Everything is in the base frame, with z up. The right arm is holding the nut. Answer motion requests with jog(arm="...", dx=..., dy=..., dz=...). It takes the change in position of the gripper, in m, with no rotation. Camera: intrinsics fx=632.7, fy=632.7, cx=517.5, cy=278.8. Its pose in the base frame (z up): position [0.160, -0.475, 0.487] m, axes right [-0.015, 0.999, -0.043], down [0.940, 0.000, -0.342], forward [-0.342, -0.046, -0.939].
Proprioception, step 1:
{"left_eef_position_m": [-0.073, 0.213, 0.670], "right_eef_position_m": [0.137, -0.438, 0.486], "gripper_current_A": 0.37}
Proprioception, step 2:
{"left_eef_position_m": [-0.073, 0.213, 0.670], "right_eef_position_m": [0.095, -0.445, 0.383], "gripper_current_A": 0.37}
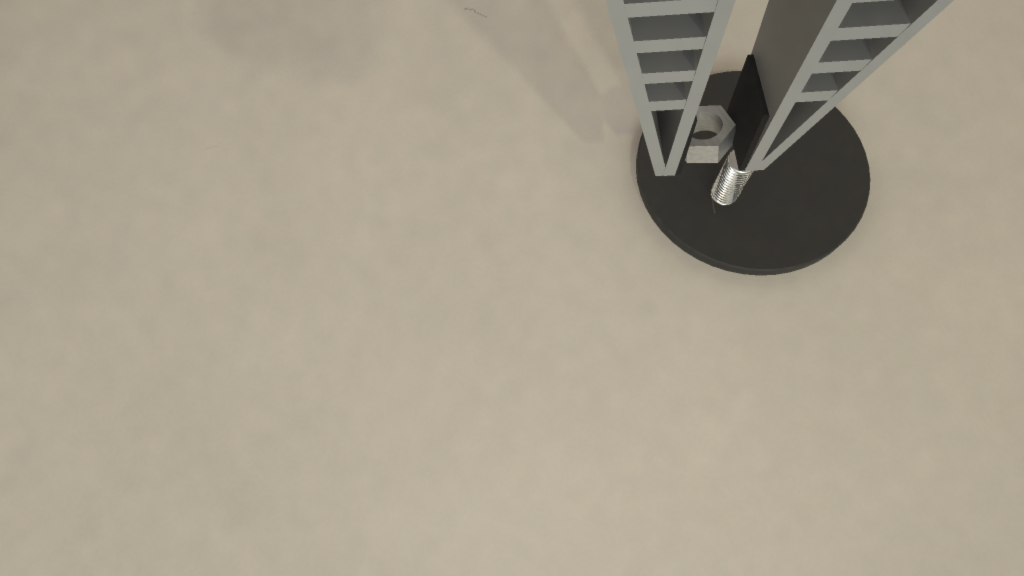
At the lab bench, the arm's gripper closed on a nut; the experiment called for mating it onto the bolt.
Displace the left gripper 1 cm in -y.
jog(arm="left", dx=0.000, dy=-0.010, dz=0.000)
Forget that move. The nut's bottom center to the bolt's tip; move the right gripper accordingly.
jog(arm="right", dx=0.000, dy=0.009, dz=-0.007)
